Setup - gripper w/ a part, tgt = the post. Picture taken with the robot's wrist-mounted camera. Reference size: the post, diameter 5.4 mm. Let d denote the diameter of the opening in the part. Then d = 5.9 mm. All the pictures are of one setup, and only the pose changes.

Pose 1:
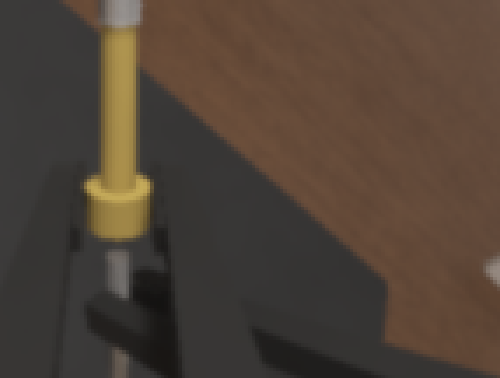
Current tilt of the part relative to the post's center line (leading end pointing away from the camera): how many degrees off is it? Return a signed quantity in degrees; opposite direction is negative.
0

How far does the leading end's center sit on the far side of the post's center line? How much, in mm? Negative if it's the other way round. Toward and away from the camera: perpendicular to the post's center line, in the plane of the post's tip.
0.0

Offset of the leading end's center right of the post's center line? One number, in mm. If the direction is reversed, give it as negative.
0.0

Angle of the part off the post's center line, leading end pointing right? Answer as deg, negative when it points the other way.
0

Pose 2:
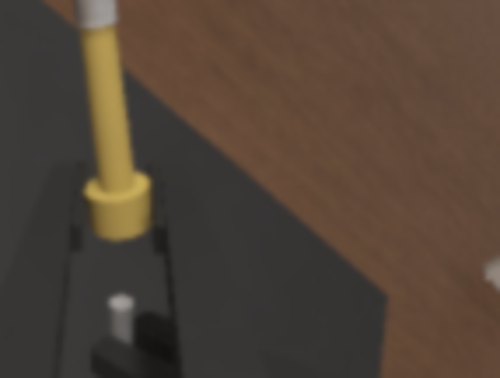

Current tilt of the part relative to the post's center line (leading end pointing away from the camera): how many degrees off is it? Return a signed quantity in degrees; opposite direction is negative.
0

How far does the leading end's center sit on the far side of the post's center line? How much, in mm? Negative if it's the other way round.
2.1

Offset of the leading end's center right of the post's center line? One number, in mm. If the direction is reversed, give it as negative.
-0.1

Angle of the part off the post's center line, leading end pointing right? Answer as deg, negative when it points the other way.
7

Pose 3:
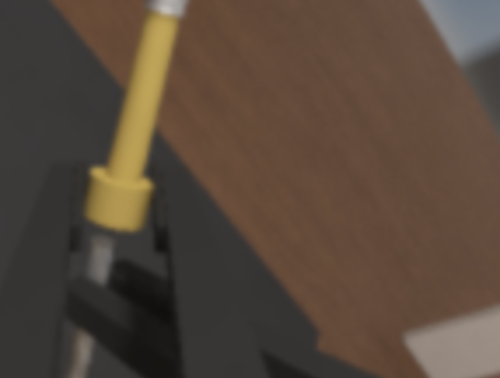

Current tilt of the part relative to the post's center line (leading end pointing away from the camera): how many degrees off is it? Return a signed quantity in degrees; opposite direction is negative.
-11

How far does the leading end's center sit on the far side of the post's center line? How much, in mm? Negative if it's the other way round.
0.8

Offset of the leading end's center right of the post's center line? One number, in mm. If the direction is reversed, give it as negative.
1.2

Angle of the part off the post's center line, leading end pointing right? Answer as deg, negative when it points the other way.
-2

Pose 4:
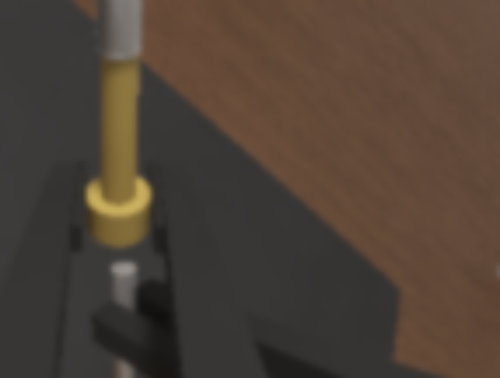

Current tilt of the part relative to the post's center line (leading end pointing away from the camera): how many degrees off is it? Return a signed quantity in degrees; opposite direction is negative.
14

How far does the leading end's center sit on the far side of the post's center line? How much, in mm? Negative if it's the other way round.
2.7

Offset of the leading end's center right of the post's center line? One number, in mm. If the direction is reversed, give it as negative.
-1.4

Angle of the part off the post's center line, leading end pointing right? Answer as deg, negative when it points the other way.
0

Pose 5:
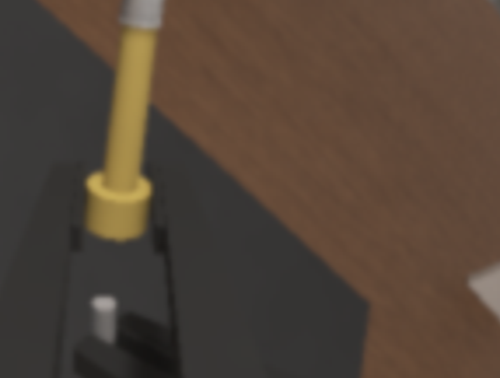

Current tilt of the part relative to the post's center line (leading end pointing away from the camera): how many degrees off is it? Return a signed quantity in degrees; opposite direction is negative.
0

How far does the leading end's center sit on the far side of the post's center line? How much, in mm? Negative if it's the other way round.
-0.6

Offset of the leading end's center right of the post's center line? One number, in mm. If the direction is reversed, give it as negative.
1.6

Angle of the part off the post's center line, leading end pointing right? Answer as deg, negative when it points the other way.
-4

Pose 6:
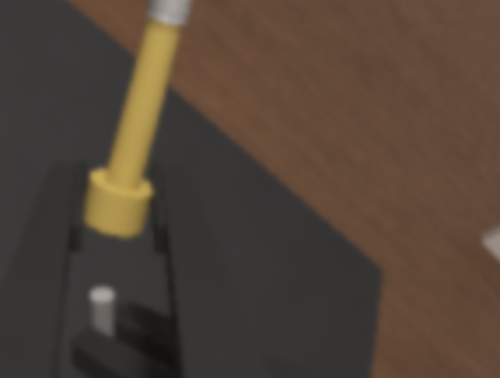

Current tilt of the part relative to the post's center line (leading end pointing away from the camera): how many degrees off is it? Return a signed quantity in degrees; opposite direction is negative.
-7

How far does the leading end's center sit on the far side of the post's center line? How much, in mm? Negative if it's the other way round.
2.4

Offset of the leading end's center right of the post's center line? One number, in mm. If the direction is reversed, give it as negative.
2.3

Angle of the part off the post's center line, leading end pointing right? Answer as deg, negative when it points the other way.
-14

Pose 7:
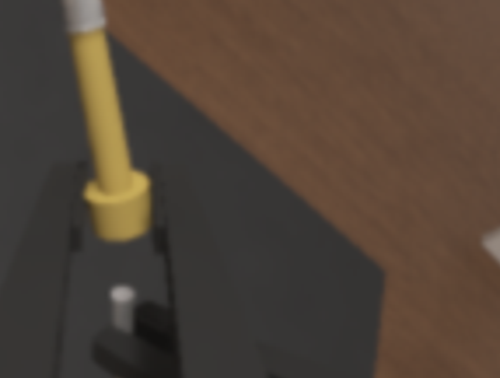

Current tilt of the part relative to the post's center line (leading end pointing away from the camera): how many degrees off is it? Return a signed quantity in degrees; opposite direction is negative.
-1

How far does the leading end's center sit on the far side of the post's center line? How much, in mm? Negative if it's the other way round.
-2.0

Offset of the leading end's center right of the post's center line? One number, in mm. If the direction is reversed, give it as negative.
0.1

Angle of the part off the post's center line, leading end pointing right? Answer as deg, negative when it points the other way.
10

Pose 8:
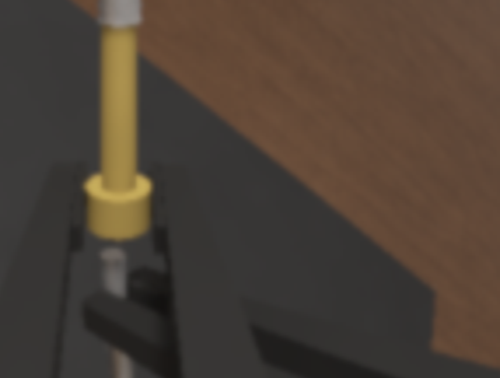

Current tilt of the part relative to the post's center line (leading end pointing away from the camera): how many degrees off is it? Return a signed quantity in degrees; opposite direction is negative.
2

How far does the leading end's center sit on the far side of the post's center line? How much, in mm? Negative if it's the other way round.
-1.4

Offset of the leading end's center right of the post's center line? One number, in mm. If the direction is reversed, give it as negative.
1.8

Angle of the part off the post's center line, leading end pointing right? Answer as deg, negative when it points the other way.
-3
